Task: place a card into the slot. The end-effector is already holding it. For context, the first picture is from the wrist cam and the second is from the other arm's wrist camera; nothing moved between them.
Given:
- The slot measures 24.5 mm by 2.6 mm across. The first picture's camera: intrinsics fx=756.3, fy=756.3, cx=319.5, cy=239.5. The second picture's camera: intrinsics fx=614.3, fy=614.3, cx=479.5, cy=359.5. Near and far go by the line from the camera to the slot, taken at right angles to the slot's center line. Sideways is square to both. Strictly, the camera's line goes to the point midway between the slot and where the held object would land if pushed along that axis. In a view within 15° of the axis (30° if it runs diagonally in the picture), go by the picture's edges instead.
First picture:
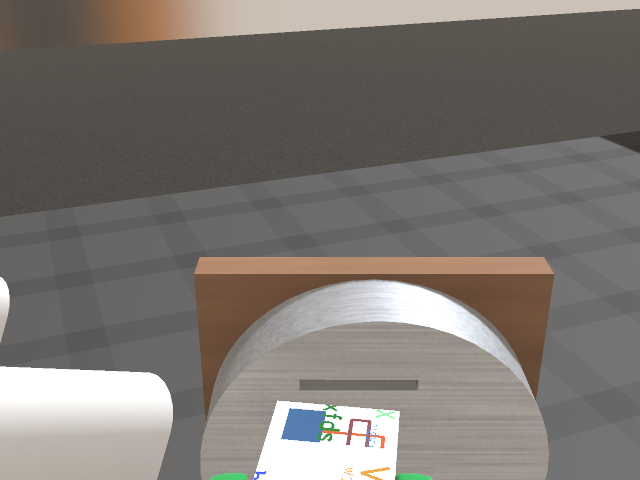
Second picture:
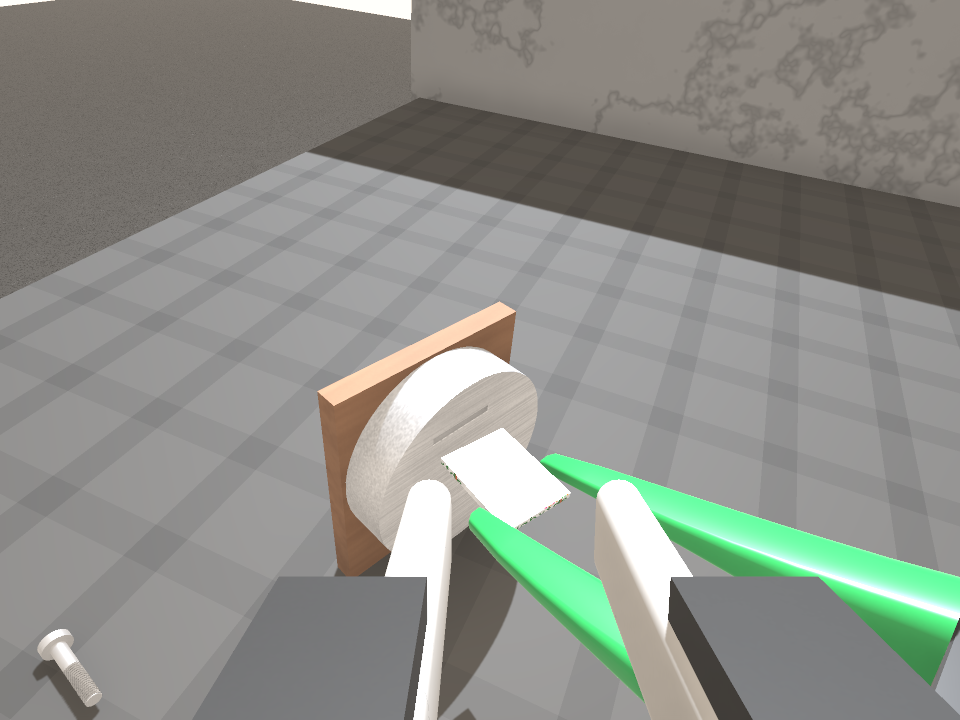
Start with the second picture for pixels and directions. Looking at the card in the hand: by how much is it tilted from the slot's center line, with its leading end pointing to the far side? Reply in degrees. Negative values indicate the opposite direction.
4
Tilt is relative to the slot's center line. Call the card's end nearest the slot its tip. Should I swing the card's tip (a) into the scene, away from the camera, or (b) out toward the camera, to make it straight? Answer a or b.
b
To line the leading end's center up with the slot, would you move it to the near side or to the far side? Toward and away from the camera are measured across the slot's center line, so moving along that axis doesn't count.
Far side
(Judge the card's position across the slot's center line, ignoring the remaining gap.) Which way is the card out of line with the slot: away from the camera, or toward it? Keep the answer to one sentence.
It is out of line toward the camera.
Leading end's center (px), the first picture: (337, 409)
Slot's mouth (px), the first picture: (358, 385)
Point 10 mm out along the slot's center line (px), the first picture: (361, 416)
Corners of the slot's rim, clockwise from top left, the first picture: (299, 380), (418, 380), (417, 391), (299, 391)
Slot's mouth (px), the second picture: (461, 424)
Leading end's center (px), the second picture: (472, 444)
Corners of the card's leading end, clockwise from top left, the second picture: (440, 457), (502, 427), (501, 431), (440, 462)
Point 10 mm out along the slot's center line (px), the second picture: (483, 441)
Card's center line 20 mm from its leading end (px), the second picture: (512, 485)
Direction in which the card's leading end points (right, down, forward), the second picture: [-0.60, -0.53, 0.60]
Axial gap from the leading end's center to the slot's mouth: 9 mm
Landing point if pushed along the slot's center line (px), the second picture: (451, 428)
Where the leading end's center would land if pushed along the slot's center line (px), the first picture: (337, 381)
